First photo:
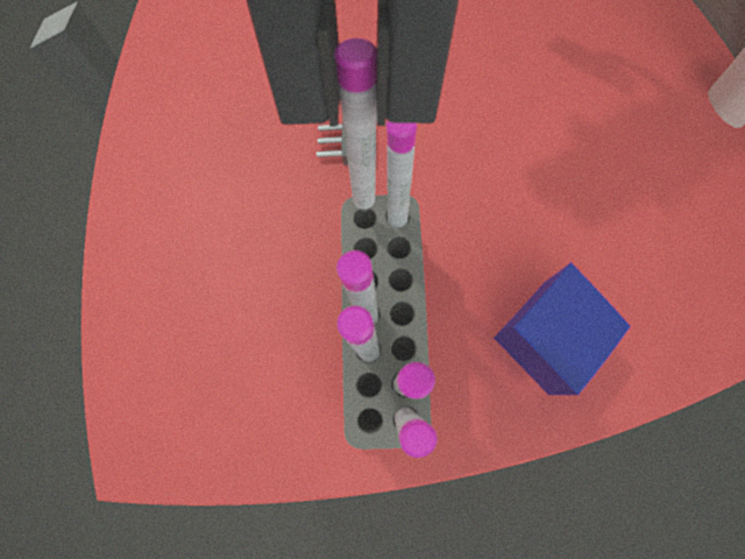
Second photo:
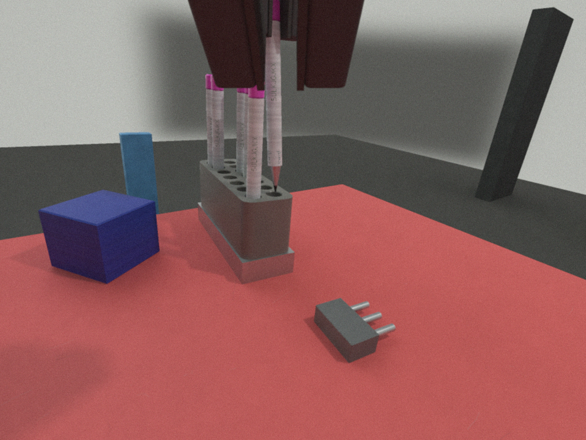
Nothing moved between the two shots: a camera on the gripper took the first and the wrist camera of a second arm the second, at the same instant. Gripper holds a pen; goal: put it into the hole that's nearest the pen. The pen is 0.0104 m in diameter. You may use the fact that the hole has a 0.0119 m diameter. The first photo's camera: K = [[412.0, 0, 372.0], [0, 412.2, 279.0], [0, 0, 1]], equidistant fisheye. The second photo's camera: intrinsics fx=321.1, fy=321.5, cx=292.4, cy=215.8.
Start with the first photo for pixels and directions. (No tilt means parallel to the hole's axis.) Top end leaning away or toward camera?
toward

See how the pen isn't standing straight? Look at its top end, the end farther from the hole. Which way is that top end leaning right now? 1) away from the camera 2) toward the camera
2

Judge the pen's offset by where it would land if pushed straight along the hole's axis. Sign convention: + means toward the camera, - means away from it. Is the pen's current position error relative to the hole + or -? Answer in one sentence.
The error is -.

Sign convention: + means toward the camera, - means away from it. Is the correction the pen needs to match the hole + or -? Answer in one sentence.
The correction is +.
